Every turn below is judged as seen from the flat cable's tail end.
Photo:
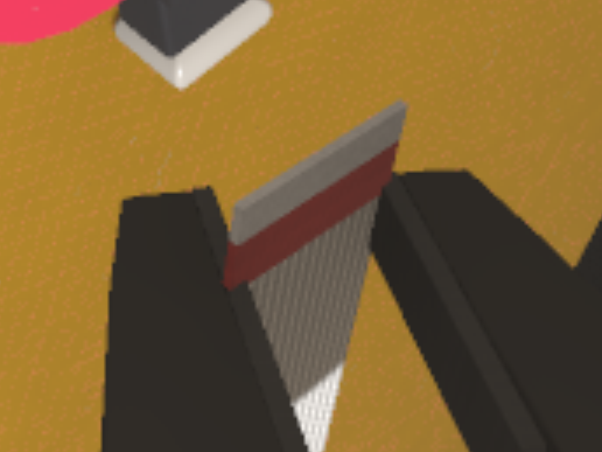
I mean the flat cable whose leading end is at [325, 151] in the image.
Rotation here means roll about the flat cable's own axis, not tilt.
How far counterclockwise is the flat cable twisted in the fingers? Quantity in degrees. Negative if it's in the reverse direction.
-29
